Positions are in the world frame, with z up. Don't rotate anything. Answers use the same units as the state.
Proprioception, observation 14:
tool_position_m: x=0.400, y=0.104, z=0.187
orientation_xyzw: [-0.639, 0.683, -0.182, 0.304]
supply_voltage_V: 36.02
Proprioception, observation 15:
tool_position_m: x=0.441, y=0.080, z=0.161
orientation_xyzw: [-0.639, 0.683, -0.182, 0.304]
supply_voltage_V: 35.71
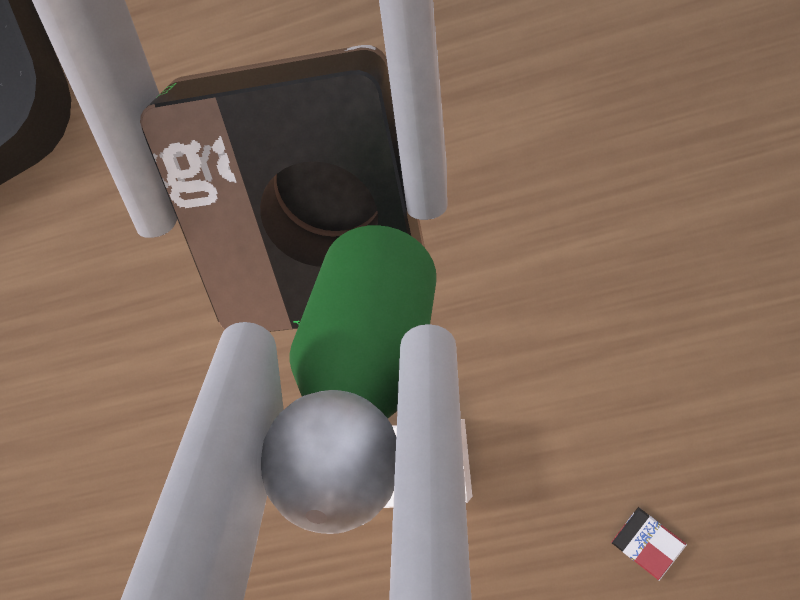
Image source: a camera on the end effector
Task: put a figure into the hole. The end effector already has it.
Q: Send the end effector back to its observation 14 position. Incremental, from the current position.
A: x=-0.041, y=0.024, z=0.026
